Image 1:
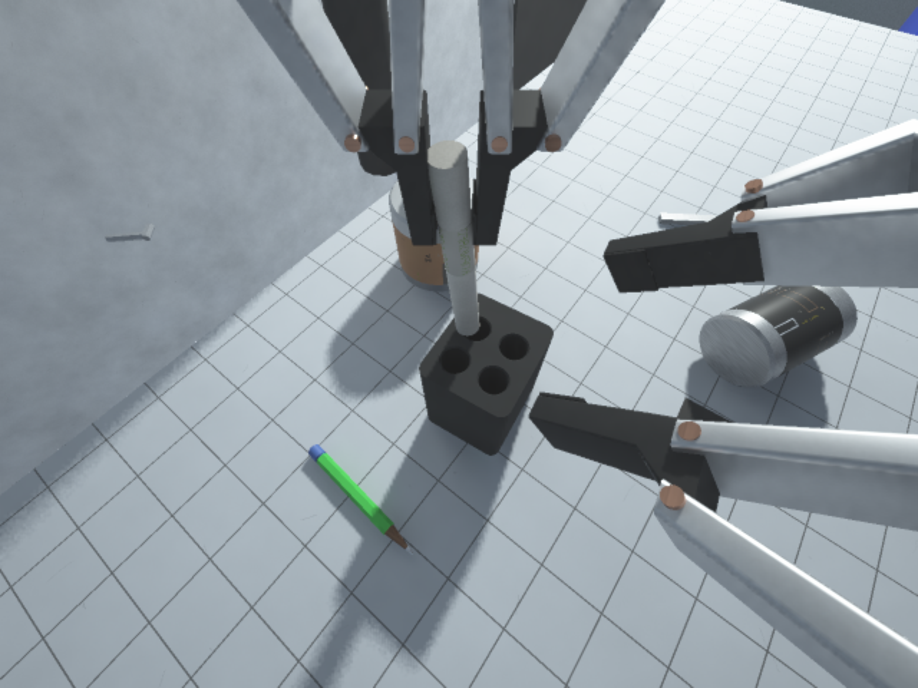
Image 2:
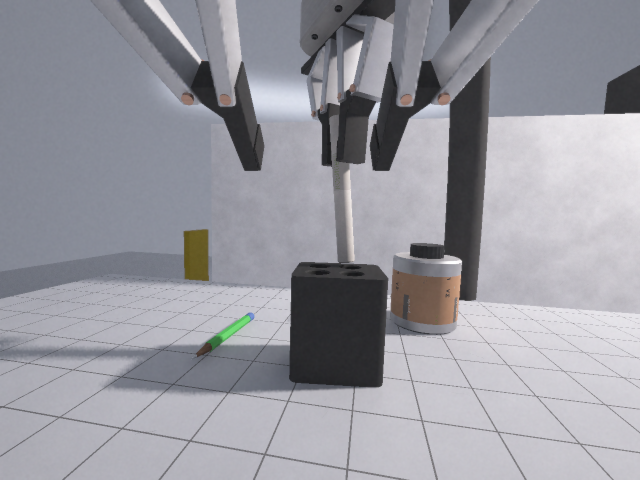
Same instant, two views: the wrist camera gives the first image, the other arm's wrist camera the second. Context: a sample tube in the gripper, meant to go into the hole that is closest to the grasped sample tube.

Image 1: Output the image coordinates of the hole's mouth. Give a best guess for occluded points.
(476, 328)

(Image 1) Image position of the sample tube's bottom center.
(467, 326)

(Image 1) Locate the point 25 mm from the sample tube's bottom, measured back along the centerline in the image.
(464, 301)

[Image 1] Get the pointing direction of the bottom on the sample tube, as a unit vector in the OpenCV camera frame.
[0.08, 0.45, 0.89]

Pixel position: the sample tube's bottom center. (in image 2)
(346, 261)

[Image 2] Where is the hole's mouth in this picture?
(350, 267)

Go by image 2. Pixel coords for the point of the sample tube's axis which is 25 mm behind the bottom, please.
(344, 229)

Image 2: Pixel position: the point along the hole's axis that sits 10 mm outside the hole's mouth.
(350, 253)

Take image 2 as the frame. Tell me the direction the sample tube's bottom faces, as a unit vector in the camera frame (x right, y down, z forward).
[0.06, 1.00, 0.05]

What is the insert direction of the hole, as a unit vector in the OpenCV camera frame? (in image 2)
[-0.03, 0.99, 0.10]

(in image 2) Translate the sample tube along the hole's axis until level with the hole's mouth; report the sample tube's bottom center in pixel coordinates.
(346, 265)

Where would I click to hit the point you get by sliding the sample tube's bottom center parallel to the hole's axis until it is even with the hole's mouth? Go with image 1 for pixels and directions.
(467, 329)

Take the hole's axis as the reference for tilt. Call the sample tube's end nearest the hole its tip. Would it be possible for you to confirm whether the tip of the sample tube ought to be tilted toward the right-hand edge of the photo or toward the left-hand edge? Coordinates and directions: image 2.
It ought to be tilted toward the left-hand edge.

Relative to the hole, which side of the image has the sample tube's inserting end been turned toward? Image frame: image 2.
Right

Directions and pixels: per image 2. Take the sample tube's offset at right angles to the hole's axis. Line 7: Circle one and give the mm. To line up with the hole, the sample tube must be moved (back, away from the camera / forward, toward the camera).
Forward, toward the camera, 4 mm

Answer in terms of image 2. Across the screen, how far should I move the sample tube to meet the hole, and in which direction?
3 mm to the right

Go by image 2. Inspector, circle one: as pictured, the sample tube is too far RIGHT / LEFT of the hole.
Left

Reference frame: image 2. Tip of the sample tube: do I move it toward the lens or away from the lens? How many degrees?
Away from the lens, 1.9°

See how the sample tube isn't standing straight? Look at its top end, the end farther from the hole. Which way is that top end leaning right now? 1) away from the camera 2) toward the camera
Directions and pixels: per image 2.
1

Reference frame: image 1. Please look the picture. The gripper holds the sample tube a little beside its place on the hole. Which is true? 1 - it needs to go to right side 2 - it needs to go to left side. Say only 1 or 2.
1

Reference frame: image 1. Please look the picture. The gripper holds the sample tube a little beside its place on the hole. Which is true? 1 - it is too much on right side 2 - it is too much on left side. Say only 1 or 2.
2
